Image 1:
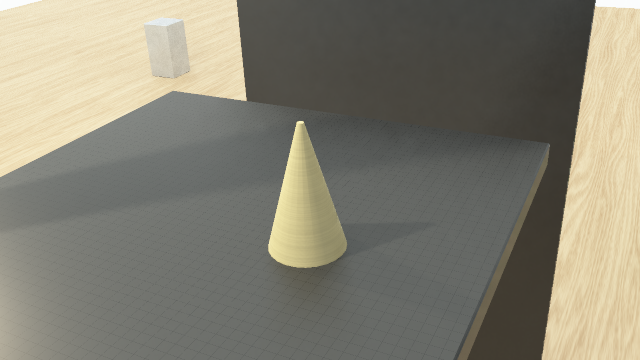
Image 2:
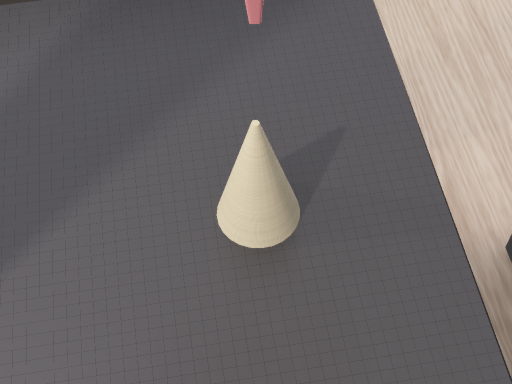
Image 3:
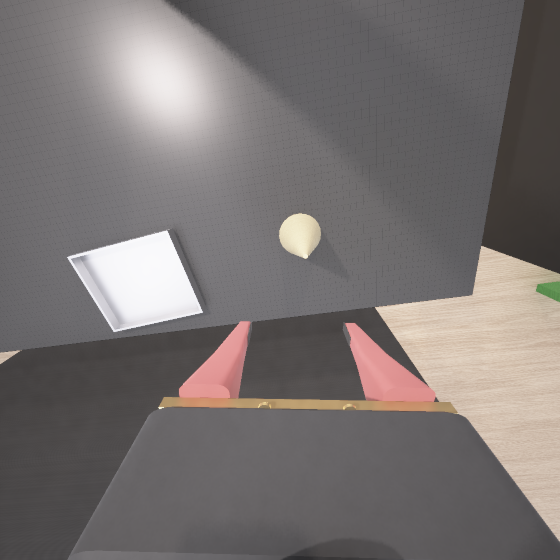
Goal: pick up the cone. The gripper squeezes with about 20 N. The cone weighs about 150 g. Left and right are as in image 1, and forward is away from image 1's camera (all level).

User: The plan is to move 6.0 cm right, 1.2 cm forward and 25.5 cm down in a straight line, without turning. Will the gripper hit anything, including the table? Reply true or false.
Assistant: false
